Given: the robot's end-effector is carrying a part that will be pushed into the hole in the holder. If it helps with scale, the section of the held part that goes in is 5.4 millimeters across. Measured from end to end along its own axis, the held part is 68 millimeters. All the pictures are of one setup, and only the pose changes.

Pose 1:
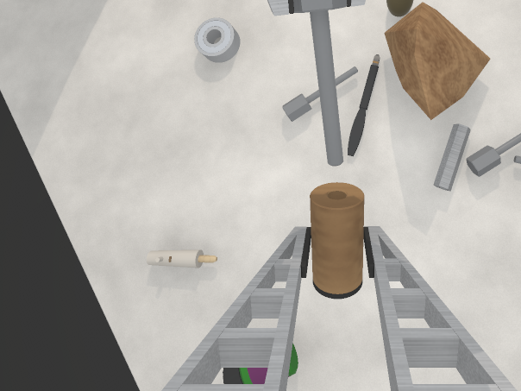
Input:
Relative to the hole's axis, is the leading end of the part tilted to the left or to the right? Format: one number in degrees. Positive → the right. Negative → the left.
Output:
+5.3
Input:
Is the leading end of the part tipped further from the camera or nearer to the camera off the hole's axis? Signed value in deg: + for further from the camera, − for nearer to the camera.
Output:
+1.6
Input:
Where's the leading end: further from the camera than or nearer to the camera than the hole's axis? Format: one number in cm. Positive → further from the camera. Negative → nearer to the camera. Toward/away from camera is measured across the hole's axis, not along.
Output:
+0.16
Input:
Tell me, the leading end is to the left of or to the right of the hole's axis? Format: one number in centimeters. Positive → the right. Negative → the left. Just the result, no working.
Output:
-0.04
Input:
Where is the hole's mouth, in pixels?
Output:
(337, 194)
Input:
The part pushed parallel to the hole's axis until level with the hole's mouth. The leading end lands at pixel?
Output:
(335, 192)
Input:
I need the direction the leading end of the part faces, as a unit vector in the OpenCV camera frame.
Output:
[0.10, 0.93, 0.35]

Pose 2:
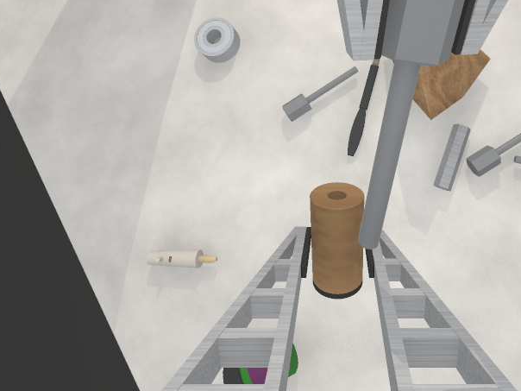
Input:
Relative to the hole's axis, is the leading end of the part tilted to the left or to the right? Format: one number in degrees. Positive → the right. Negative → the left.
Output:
-8.5
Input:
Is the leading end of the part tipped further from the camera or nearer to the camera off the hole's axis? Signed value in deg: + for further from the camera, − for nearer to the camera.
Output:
+4.4
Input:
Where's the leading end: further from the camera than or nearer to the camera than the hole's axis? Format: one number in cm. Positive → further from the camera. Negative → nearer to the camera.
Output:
-3.04
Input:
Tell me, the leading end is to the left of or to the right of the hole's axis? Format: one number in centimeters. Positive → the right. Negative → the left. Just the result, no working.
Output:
+0.91
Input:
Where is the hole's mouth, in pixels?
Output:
(337, 194)
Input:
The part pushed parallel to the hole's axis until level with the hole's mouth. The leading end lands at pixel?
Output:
(367, 252)
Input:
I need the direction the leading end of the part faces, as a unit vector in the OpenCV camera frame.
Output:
[-0.13, 0.90, 0.40]

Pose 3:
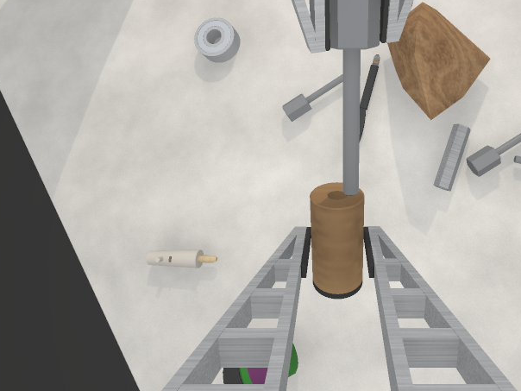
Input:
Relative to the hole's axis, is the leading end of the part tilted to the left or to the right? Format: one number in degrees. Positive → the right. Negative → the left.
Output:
0.0
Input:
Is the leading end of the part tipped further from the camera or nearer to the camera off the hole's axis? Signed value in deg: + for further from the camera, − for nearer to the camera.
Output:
+0.3
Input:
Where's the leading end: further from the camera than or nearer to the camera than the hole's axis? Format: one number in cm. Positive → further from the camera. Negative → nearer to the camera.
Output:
+0.09
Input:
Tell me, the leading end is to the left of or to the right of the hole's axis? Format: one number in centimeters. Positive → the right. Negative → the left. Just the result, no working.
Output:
+0.46
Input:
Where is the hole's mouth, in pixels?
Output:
(337, 194)
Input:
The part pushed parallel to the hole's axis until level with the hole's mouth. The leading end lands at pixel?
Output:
(350, 193)
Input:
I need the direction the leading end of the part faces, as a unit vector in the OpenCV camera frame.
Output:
[0.01, 0.94, 0.34]

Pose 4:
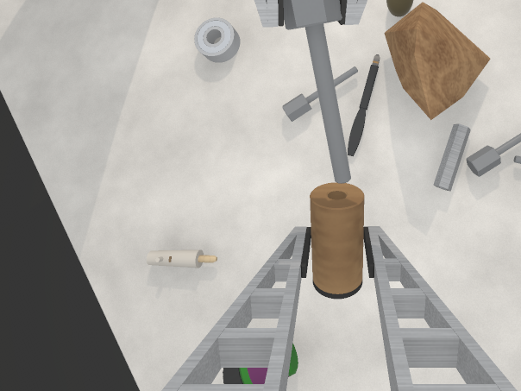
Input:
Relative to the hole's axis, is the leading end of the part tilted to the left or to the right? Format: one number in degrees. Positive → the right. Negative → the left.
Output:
+9.6
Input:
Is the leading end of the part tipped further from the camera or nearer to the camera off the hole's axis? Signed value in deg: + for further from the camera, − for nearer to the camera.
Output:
-1.9
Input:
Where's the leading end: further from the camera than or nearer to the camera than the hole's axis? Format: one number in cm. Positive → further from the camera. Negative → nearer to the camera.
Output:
-0.42
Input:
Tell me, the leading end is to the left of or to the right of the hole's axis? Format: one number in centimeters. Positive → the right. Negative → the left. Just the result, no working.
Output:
+0.21
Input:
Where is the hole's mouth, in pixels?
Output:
(337, 194)
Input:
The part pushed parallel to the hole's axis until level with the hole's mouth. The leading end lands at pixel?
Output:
(343, 200)
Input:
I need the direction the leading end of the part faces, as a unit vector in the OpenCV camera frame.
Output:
[0.18, 0.94, 0.29]
